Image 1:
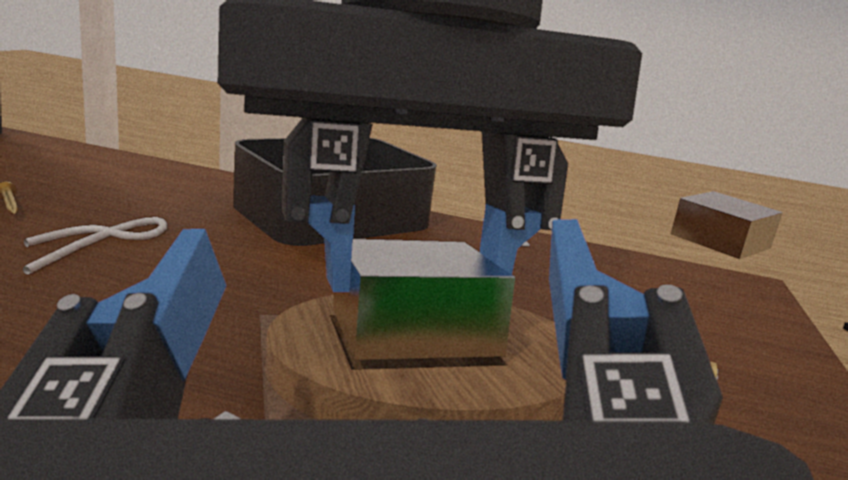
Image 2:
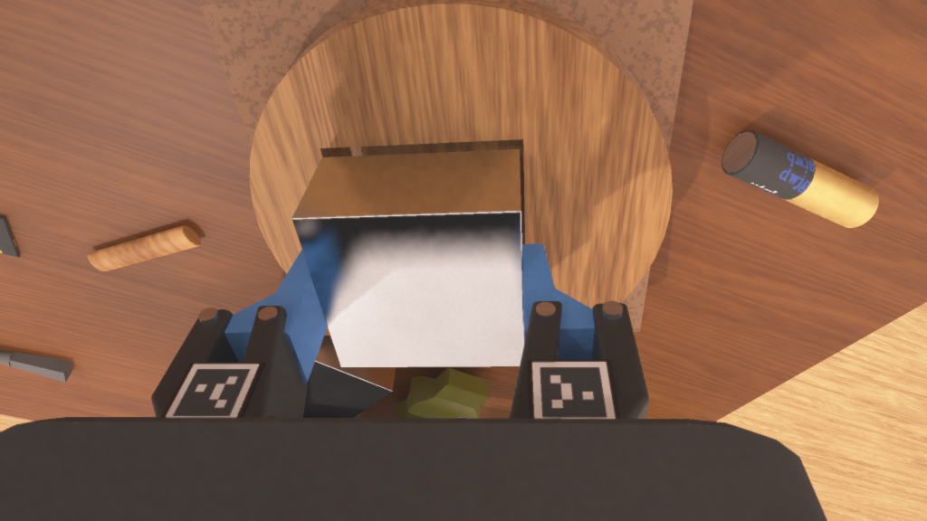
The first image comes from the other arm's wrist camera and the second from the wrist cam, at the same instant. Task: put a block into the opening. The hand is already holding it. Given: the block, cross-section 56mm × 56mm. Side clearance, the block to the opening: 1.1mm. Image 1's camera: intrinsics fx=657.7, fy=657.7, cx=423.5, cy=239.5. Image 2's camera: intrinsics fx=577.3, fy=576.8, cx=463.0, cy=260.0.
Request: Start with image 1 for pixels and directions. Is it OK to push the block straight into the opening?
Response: Yes. It's lined up and straight, so guide it straight in.
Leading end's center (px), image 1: (413, 330)
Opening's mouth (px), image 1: (412, 338)
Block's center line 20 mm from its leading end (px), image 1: (417, 282)
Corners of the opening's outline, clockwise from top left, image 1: (329, 314), (458, 314), (509, 365), (351, 370)
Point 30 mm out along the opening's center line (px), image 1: (418, 264)
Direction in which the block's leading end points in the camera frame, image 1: [-0.09, 0.98, 0.20]
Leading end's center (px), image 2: (430, 232)
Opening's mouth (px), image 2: (431, 226)
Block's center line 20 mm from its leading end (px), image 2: (423, 275)
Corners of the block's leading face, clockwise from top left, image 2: (322, 157), (519, 148), (522, 296), (360, 299)
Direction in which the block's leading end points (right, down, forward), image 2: [0.06, -0.64, 0.77]
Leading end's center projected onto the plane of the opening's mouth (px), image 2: (431, 226)
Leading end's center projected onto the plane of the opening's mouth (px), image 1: (412, 338)
